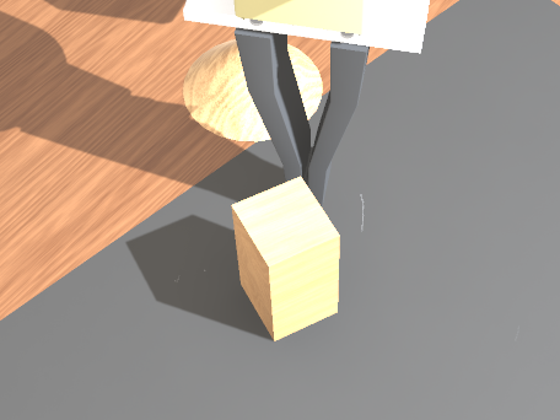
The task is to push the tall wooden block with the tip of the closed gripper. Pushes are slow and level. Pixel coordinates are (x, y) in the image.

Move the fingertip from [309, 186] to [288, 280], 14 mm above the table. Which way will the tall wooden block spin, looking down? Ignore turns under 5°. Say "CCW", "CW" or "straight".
CW
